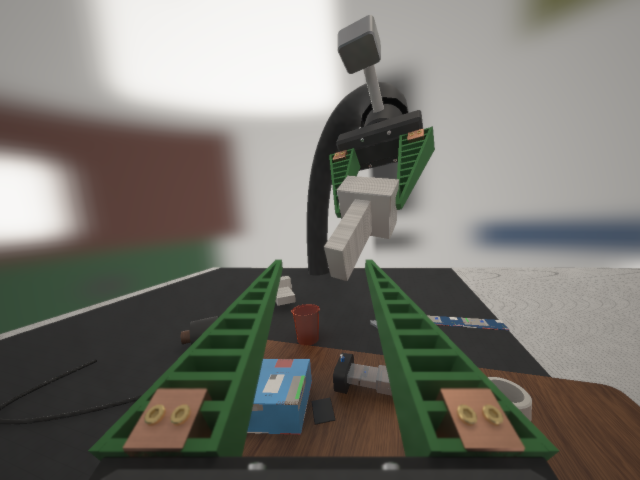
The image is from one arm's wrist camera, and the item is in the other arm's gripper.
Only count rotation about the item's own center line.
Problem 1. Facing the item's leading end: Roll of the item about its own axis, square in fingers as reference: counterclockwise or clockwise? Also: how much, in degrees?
clockwise, 12 degrees
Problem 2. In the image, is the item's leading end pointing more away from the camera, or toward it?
toward
